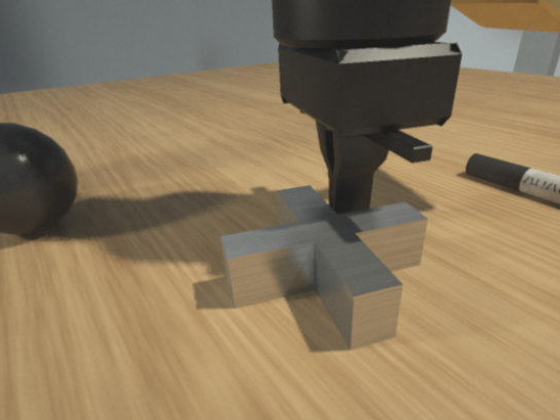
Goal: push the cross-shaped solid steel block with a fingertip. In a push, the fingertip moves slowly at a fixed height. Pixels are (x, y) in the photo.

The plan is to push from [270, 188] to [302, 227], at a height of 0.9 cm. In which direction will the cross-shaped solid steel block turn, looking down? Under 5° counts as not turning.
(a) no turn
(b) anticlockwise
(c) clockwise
a

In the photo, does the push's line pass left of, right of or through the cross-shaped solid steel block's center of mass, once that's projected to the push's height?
Through it

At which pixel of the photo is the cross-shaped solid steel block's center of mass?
[326, 251]

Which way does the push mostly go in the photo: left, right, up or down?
down
